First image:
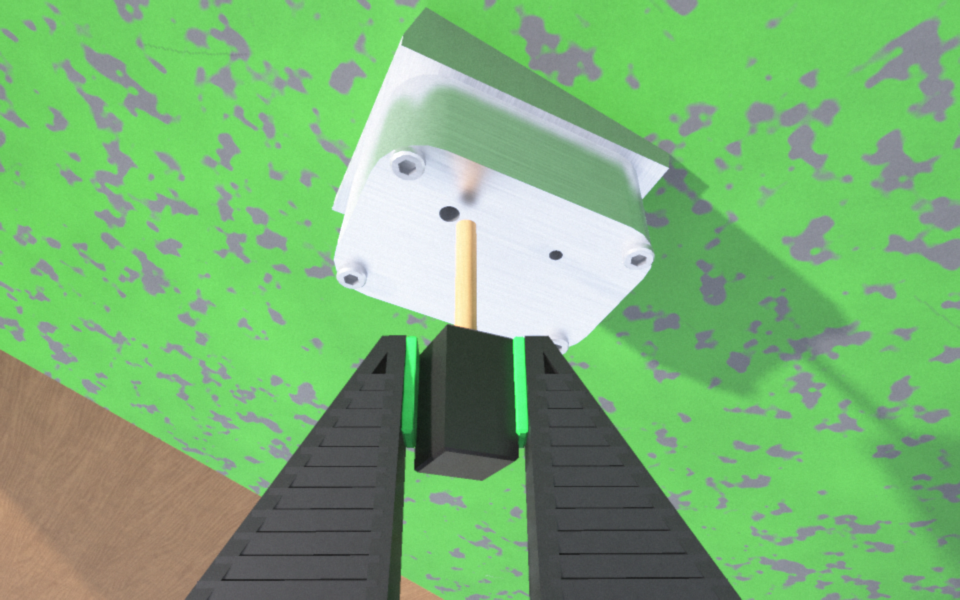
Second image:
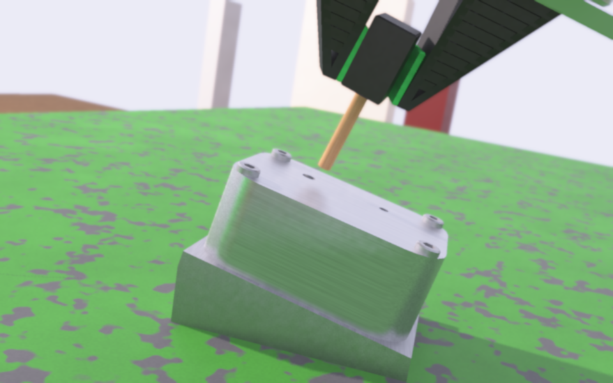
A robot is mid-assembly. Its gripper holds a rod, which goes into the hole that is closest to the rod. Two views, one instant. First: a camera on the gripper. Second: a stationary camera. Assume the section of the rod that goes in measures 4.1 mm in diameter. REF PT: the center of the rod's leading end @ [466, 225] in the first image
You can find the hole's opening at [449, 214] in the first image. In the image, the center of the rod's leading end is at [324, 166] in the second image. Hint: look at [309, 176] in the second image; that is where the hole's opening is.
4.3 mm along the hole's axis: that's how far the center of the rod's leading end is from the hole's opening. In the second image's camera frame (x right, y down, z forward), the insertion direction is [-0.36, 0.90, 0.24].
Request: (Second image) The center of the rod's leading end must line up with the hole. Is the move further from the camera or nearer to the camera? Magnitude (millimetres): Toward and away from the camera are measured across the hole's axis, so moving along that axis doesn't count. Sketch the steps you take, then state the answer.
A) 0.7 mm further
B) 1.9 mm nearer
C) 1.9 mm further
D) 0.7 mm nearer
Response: The second image: tip at [324, 166], hole at [309, 176]
The first image: tip at [466, 225], hole at [449, 214]
Let g be the gap along the axis, d the offset away from the second image's camera, and s the offset to the right in the second image
s ≈ 3.2 mm
In the second image it looks 4.6 mm out along the axis: 0.98 g + 0.22 d = 4.6
In the first image it looks 1.9 mm out along the axis: 0.66 g - 0.74 d + 0.15 s = 1.9
Solving: g = 4.3 mm, d = 1.9 mm
=> B
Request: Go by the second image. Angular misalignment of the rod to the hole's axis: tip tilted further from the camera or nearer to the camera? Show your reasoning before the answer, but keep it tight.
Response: If it were straight, the rod would be seen about 79° from end-on
It's seen about 69° from end-on
Its back end leans 79 - 69 = 10° nearer to the camera, so its tip points further from the camera
=> further
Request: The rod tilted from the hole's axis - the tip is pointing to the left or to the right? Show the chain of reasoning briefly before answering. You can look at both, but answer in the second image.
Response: Tip at [324, 166]
30 mm back along its center line: [369, 81]
If it were straight, that would be at [361, 74]
The difference has a component of 9.6 px to the right
At about 3.41 px/mm, that's 9.6 / 3.41 = 2.8 mm
Its back end leans asin(2.8 / 30) = 5° that way, so its tip points to the left
=> left
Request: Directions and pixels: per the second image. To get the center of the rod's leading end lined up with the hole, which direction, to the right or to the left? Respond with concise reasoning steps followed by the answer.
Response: Tip at [324, 166], hole at [309, 176]
Gap along the axis ≈ 4.3 mm
Pushed straight in, it lands at [319, 179]
Its miss has a component of 10.4 px to the right
Scale that way ≈ 3.25 px/mm
Offset = 10.4 / 3.25 = 3.2 mm
=> left
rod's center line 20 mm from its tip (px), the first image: [465, 313]
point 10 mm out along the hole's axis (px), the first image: [446, 248]
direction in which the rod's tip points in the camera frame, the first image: [-0.01, -0.86, 0.52]
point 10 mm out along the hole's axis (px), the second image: [320, 146]
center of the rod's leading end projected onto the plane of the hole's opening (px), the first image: [467, 211]
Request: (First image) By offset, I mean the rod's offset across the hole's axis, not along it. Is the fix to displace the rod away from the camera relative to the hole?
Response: Yes
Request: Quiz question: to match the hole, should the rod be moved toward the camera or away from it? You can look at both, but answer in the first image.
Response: Away from it
